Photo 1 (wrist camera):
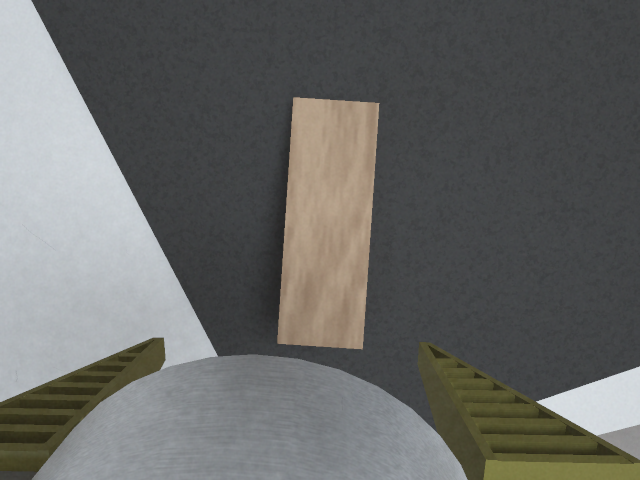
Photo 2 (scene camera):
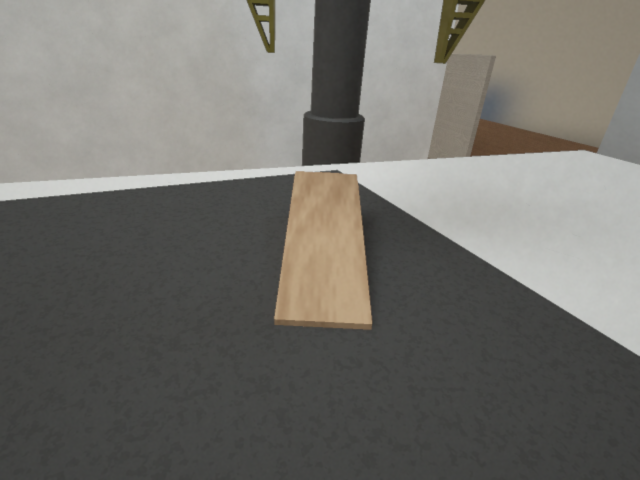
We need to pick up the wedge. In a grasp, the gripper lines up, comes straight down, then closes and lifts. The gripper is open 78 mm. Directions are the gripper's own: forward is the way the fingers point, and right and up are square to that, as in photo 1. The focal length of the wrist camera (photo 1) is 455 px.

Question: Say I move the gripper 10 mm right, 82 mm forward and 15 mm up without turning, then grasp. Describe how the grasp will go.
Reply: It's held firmly, and lifts cleanly.

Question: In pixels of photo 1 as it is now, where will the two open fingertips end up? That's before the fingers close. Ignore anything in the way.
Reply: (242, 237) and (407, 239)

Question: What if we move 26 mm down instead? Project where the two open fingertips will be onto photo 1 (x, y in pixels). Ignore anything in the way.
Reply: (170, 421) and (413, 425)

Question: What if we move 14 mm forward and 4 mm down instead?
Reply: (179, 339) and (409, 343)

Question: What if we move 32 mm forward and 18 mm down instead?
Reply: (197, 351) and (400, 355)

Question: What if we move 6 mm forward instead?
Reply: (171, 339) and (414, 343)
